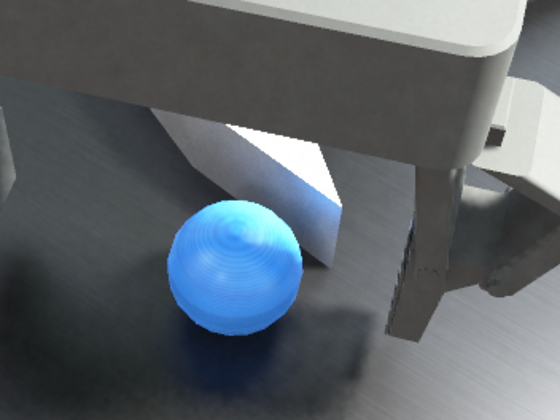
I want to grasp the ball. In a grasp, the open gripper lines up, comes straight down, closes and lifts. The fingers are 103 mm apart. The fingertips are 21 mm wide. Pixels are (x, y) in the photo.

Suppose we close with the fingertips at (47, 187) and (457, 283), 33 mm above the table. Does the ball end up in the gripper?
No
